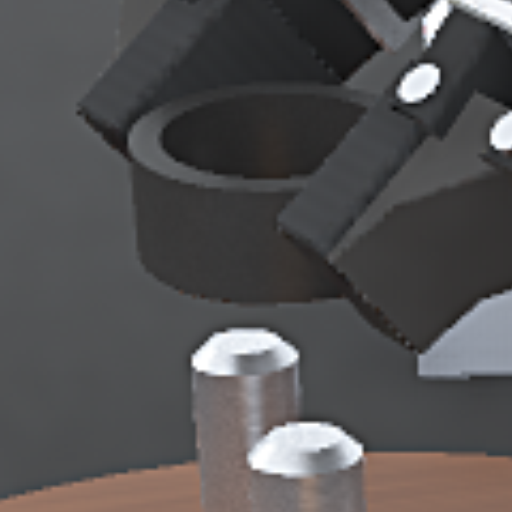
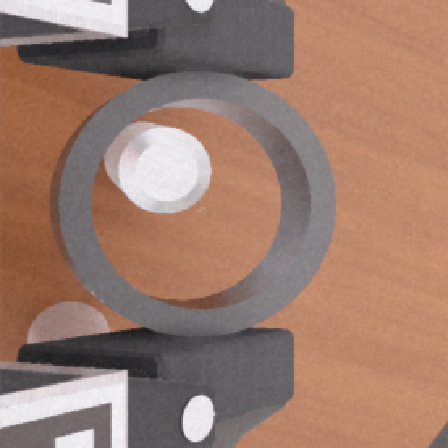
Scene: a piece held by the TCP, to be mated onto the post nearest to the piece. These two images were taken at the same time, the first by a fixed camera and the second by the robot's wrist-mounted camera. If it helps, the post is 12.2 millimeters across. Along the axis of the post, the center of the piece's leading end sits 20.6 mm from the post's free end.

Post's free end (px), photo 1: (304, 436)
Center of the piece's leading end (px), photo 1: (282, 246)
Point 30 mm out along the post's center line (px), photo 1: (288, 165)
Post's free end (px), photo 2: (167, 171)
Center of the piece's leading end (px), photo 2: (184, 203)
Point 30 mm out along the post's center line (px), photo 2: (198, 189)
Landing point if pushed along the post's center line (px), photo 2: (165, 189)
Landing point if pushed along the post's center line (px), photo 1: (293, 429)

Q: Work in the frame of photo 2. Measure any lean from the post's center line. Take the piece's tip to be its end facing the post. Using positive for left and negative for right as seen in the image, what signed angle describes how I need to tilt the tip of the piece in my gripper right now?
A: -4°

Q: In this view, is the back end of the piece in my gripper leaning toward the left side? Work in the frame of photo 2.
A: No

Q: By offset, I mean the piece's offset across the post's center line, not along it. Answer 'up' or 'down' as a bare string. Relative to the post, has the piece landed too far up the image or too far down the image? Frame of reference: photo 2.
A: down

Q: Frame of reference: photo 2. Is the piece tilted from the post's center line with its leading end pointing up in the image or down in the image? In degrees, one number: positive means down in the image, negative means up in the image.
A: 5
